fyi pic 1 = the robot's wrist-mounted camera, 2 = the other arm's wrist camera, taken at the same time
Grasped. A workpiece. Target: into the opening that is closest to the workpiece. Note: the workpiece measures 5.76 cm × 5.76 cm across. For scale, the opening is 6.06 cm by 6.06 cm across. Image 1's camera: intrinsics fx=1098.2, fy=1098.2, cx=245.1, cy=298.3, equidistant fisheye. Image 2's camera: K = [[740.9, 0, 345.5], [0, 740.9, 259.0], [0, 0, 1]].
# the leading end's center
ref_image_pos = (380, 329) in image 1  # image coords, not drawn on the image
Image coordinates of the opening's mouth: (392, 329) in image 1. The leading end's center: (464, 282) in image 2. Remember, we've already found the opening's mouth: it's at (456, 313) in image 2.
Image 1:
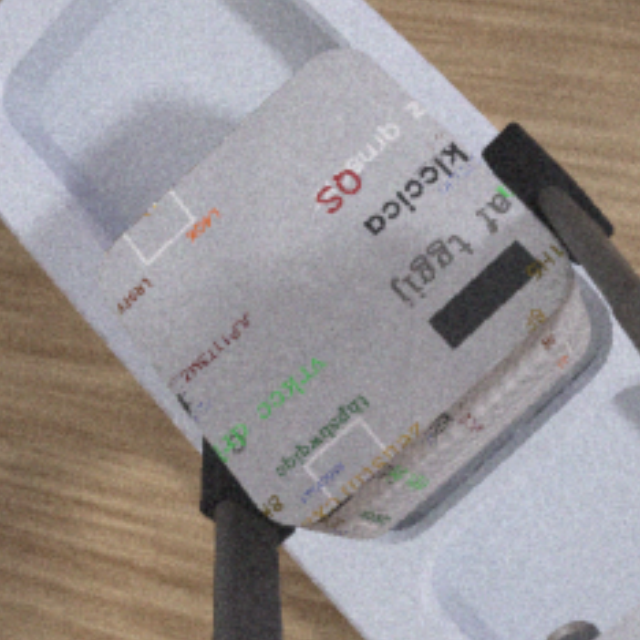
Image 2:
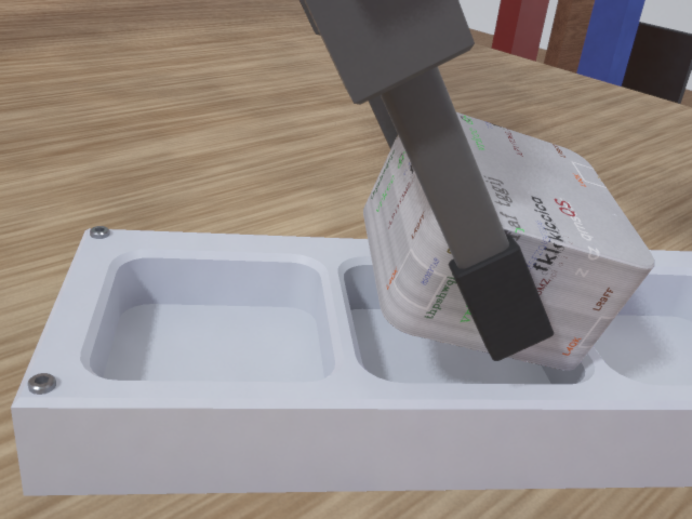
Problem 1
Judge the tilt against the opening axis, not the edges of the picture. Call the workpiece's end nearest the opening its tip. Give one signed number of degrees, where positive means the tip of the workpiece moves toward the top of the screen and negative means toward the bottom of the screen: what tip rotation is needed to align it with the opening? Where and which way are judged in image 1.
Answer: 16

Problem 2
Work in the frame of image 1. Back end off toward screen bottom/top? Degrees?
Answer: Toward screen top, 16°

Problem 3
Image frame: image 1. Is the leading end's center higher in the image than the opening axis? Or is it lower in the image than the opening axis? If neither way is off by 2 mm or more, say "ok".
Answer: ok

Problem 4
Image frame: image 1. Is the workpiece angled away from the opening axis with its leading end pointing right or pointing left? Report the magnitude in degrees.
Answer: 4 degrees right

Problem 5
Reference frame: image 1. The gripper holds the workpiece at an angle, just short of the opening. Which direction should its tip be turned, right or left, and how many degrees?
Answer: Left, 4 degrees
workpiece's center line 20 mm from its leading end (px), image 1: (348, 299)
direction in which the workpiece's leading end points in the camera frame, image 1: [0.37, 0.26, 0.89]
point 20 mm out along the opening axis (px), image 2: (469, 252)
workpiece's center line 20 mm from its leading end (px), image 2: (497, 226)
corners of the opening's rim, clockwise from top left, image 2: (341, 258), (523, 264), (598, 379), (367, 377)
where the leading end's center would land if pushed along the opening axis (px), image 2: (458, 313)
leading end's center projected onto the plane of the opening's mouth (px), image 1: (391, 327)

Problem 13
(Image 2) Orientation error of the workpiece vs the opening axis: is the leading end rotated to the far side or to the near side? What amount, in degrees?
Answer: 3 degrees to the far side

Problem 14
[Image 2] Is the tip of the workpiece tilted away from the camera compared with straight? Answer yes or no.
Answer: yes
